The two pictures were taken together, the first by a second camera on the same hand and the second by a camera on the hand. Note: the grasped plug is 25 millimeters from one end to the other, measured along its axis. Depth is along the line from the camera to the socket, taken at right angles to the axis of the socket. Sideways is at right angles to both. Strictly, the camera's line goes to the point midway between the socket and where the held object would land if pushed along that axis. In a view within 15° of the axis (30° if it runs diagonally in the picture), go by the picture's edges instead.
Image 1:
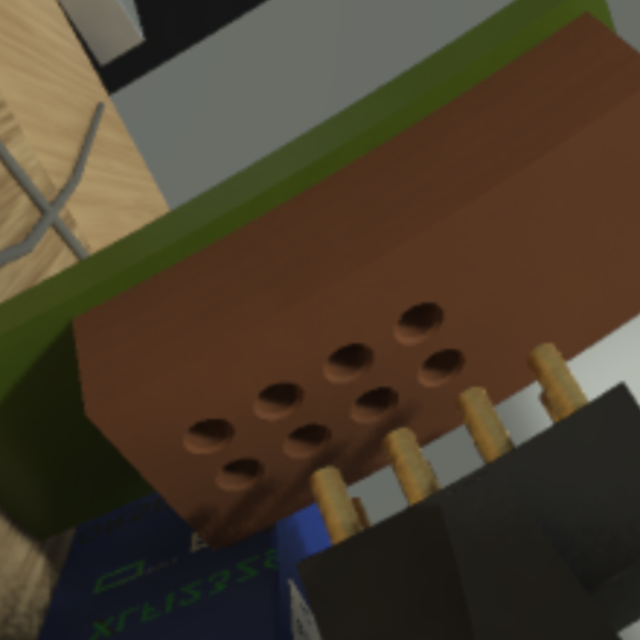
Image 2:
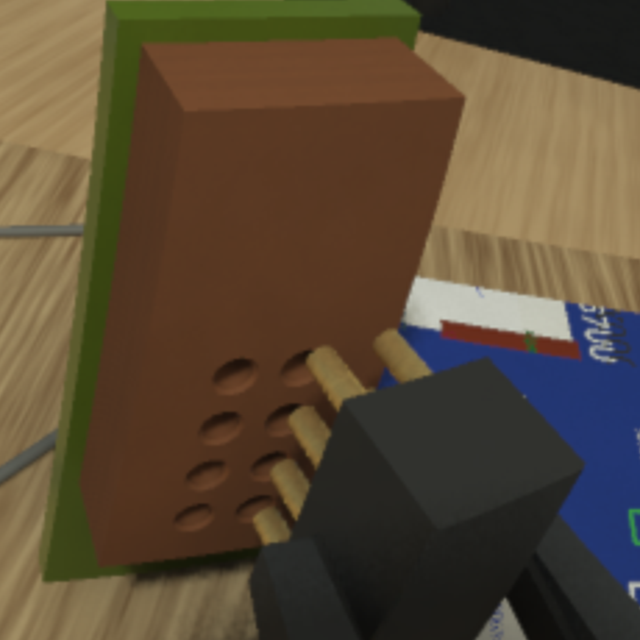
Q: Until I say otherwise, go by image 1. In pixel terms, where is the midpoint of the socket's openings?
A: [327, 403]

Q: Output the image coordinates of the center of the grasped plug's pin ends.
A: [442, 434]

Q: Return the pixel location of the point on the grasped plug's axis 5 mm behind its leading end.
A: [461, 473]

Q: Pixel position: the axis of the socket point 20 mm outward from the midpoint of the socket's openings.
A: [386, 554]

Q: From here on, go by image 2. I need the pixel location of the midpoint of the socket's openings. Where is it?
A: [246, 448]

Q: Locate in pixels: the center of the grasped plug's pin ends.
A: [323, 435]

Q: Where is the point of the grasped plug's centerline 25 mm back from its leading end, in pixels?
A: [444, 611]

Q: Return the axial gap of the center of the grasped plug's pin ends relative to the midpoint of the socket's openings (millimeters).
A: 7.5 mm

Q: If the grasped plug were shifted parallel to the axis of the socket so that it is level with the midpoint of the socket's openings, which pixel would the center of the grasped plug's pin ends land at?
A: [299, 388]

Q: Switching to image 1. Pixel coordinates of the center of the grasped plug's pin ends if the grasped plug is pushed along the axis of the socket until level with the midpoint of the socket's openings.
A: [417, 384]

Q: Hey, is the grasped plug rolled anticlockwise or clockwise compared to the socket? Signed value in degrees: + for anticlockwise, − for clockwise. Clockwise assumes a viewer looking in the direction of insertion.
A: 0

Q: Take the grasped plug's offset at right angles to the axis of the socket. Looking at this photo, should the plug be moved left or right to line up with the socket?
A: It should be moved left.

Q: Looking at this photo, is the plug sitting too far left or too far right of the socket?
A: It's sitting too far right.

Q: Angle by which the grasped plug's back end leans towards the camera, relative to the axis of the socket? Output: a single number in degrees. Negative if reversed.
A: -7

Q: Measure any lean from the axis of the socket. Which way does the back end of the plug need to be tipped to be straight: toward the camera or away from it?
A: The back end needs to be tipped toward the camera.

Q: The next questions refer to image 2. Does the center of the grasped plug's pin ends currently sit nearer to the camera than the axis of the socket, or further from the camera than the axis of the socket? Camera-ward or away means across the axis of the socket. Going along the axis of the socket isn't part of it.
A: Nearer

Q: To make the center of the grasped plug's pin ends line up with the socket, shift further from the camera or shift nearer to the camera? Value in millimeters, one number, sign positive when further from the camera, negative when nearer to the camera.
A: +5.6

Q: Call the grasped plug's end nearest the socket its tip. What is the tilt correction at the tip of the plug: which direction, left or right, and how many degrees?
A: Right, 6°

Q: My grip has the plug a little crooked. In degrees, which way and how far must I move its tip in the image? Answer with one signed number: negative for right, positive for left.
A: -6°

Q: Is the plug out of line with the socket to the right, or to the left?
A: right
